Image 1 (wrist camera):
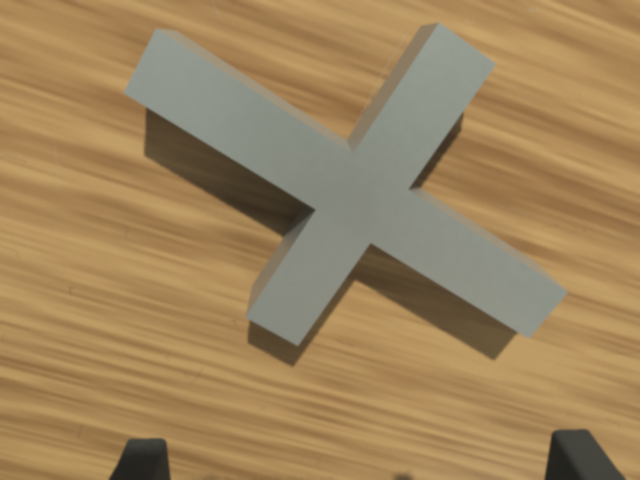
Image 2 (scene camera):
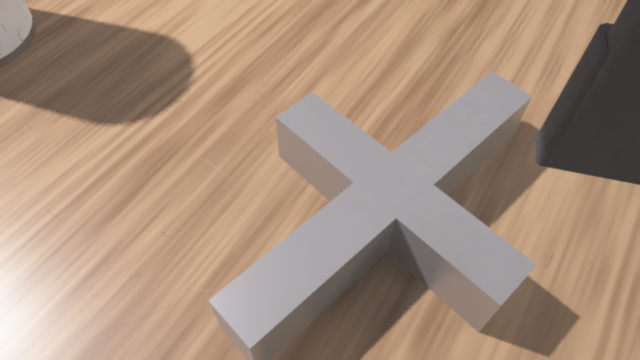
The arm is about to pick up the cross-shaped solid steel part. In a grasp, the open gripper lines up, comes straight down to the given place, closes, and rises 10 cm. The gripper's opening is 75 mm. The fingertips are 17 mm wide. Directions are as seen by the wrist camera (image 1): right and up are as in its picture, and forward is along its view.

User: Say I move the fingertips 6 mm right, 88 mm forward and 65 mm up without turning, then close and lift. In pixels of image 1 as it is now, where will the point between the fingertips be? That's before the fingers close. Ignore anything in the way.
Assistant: (358, 188)

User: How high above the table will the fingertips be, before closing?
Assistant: 13 mm

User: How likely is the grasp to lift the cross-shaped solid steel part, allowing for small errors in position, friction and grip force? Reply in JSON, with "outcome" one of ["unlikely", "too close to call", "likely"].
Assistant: {"outcome": "too close to call"}

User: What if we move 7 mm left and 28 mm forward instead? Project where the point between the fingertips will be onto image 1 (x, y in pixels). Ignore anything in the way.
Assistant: (324, 425)

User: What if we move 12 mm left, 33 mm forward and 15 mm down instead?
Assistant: (302, 476)

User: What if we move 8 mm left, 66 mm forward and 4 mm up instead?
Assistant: (321, 374)
